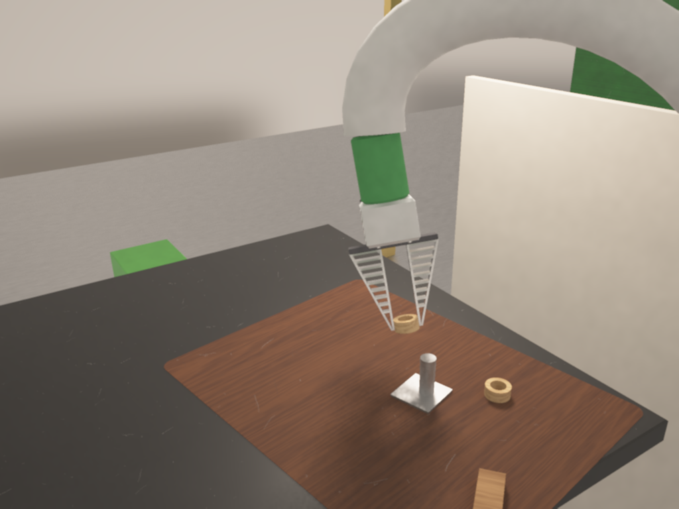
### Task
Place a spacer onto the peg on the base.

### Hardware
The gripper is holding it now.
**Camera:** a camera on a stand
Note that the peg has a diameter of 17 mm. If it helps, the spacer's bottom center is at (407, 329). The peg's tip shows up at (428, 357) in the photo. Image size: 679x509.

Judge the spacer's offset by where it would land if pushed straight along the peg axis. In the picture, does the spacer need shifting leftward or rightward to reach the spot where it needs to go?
It needs shifting rightward.
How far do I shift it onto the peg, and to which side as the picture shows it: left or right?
24.2 mm to the right
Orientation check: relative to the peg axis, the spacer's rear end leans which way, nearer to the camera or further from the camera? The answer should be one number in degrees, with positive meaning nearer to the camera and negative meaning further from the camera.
-11.0
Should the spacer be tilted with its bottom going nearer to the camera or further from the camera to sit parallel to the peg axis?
further
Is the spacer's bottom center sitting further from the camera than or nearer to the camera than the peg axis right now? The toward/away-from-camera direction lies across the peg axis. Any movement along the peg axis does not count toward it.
further
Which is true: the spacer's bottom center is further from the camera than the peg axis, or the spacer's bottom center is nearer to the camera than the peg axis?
further
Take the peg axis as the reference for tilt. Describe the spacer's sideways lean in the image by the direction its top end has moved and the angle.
Left, 11.1°
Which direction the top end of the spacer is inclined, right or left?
It is inclined to the left.
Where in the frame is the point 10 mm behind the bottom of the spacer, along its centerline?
(405, 320)
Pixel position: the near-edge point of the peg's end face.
(428, 362)
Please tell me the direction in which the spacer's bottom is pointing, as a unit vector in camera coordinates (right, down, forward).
[0.18, 0.96, 0.21]
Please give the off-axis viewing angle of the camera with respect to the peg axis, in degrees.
56.4°
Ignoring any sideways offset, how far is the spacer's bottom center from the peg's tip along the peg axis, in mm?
11.0 mm
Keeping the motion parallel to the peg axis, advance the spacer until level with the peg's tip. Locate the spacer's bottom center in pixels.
(406, 337)
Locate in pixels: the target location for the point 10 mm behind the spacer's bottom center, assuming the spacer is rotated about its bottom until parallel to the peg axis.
(407, 321)
